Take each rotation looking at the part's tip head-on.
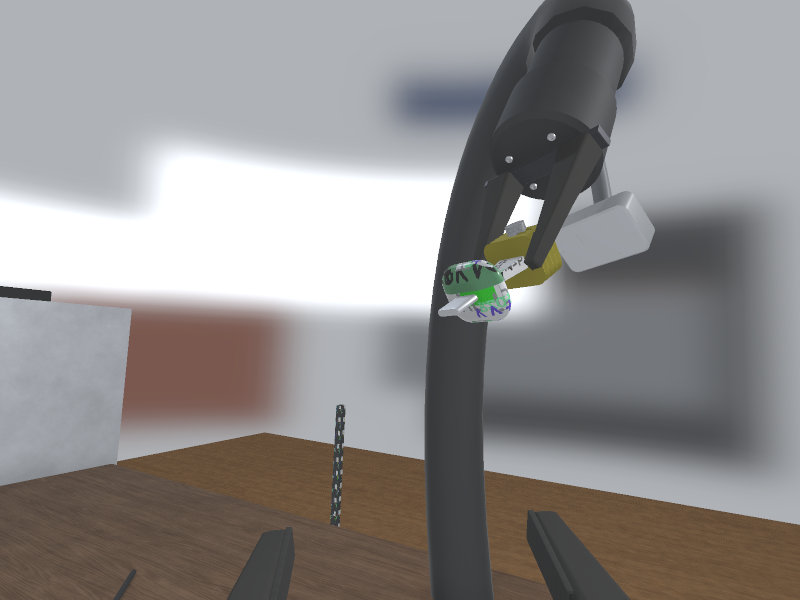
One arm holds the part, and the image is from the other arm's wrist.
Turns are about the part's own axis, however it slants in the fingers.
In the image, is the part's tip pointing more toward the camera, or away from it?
toward
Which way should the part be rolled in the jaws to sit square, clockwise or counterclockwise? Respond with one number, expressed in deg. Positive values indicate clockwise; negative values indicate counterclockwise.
-5
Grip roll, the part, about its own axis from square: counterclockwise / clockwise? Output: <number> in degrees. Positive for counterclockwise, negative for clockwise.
-5
